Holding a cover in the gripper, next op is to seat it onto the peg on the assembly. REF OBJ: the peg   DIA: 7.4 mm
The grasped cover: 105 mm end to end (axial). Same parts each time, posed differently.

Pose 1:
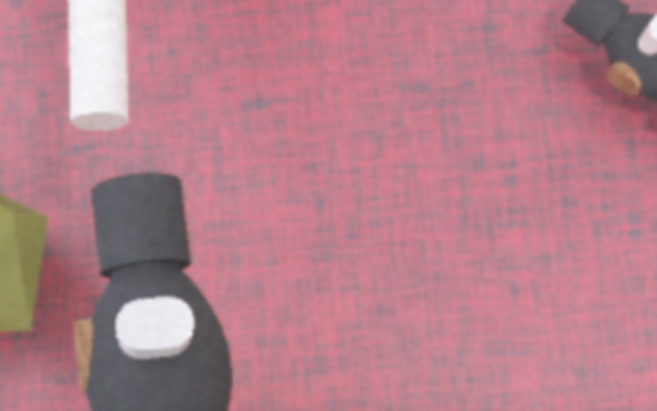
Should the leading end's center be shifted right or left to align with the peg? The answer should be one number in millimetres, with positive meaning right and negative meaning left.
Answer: -4.4
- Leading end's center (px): (135, 184)

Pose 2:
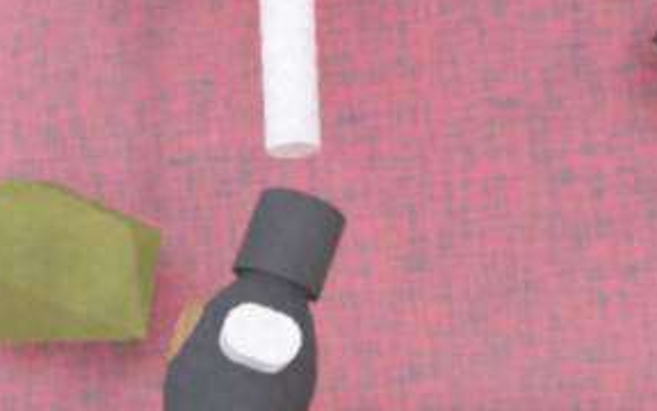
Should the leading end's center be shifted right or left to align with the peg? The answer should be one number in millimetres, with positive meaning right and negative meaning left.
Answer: -1.1
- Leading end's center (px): (303, 205)

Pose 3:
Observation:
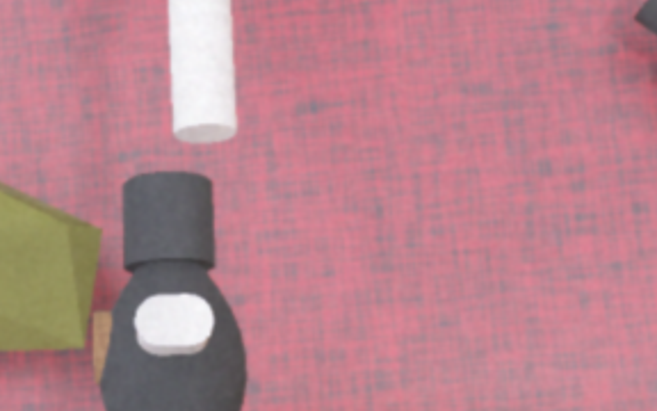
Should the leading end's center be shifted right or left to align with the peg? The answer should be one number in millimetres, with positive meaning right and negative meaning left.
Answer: 4.9
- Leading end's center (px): (167, 183)

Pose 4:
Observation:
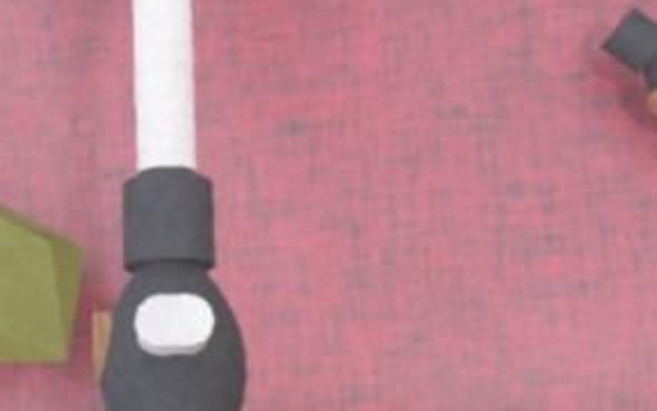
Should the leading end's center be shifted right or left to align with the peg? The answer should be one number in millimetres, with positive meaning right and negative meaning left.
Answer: 0.0
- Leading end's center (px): (167, 183)

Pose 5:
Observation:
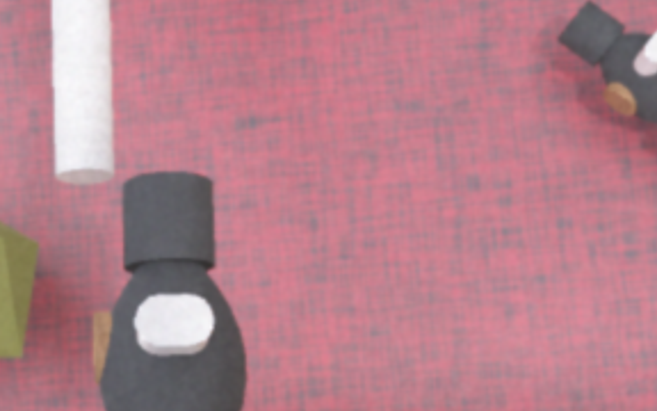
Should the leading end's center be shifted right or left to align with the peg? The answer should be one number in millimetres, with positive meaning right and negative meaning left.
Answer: -10.5
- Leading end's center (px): (167, 183)
